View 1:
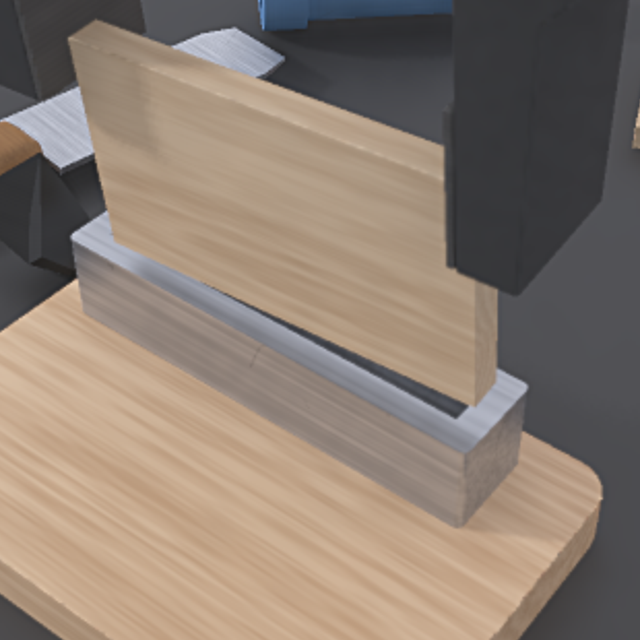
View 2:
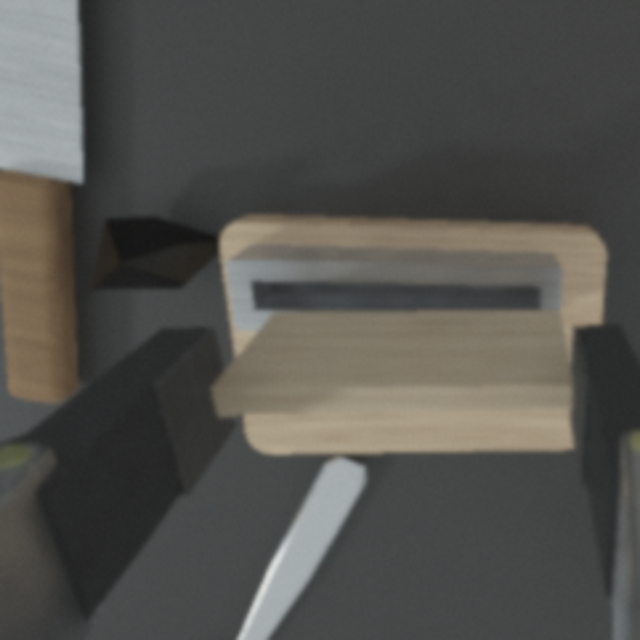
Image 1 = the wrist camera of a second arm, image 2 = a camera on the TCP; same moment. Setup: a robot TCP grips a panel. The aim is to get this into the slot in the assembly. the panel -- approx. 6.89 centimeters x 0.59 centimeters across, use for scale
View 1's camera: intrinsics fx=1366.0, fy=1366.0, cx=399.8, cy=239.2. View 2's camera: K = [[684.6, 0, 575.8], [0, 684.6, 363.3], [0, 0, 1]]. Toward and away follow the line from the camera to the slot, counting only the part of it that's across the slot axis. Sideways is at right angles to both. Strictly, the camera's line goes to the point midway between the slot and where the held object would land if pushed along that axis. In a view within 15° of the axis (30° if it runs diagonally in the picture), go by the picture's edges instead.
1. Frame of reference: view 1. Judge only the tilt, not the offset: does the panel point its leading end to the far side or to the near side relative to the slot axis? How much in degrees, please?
1.2 degrees to the far side
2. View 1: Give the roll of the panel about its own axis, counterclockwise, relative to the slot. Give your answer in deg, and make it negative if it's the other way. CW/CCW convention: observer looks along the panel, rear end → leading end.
2.0
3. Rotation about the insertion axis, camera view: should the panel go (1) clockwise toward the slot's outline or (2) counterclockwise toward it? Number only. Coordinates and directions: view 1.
1
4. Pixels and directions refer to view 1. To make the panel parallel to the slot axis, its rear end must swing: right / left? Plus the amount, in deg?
4.0 degrees right
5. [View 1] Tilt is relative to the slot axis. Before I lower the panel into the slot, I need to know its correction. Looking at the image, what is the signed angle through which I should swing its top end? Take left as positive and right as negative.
-4.0°
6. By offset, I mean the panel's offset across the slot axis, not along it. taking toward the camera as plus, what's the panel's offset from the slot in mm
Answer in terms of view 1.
+6.6 mm
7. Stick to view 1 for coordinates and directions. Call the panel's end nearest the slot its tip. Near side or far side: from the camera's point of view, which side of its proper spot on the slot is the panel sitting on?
Near side
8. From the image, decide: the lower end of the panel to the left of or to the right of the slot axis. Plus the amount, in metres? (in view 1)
0.0011 m right
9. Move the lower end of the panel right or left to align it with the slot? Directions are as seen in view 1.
Left
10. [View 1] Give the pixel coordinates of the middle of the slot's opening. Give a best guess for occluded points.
(286, 307)
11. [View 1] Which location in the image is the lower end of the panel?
(293, 308)
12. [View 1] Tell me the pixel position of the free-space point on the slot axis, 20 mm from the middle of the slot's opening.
(283, 208)
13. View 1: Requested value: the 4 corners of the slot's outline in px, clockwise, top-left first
(110, 233), (142, 211), (484, 390), (456, 419)
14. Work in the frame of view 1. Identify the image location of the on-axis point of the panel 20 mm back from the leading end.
(281, 207)
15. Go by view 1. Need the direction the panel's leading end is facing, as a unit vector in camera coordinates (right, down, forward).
[0.04, 0.76, 0.65]
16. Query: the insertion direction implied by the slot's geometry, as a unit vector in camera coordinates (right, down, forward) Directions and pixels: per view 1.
[-0.03, 0.78, 0.63]
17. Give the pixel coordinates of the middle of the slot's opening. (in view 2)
(401, 298)
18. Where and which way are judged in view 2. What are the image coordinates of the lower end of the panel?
(420, 322)
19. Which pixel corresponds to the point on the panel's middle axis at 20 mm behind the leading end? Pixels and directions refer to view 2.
(410, 357)
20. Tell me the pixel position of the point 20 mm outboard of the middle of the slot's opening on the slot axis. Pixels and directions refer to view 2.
(392, 324)
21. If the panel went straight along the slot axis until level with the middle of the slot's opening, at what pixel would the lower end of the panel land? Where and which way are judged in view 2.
(422, 314)
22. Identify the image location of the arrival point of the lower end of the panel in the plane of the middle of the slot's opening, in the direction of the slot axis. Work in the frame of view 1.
(294, 335)
